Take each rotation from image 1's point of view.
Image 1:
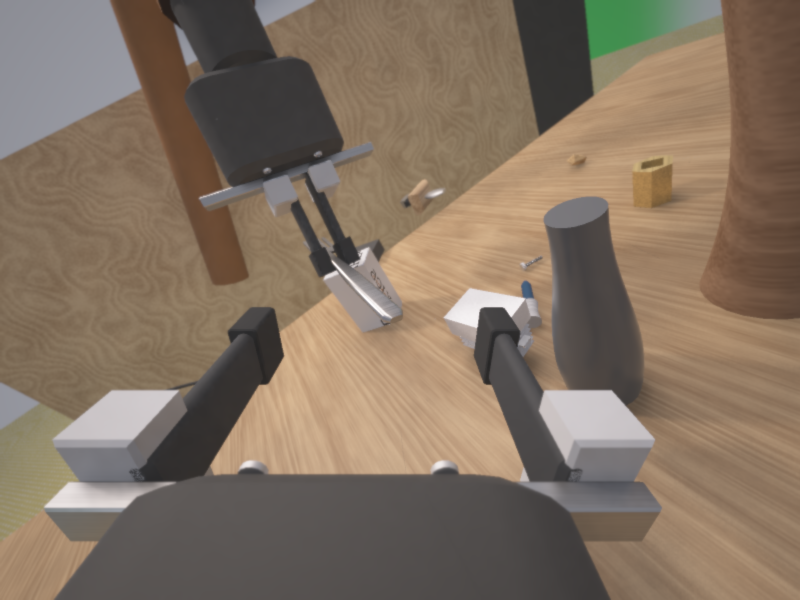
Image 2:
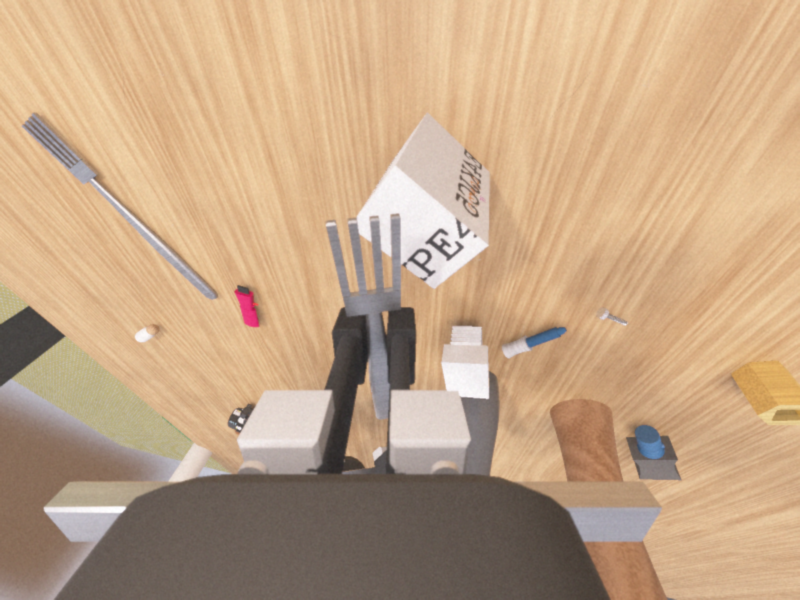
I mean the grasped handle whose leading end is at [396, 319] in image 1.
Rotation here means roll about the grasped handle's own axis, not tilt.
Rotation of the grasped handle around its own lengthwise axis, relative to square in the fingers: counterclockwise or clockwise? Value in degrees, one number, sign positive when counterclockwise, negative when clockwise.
-10

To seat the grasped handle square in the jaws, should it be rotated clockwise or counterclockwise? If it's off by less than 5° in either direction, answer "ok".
counterclockwise

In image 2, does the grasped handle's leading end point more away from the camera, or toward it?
away
